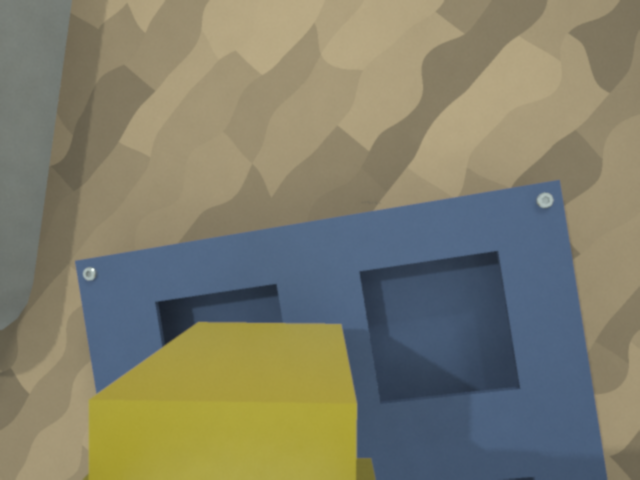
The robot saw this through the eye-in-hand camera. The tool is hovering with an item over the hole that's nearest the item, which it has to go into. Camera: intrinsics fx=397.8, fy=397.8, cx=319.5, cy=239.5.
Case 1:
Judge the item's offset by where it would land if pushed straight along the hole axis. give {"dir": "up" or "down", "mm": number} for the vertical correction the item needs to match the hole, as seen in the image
{"dir": "up", "mm": 5.1}
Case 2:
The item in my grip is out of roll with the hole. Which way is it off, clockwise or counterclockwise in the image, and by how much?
Clockwise, by 9.8°.
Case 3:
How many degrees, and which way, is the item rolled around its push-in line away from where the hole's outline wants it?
9.8° clockwise.
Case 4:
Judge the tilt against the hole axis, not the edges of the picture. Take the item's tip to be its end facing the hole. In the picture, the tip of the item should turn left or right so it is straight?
right
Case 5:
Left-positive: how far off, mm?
-19.6 mm
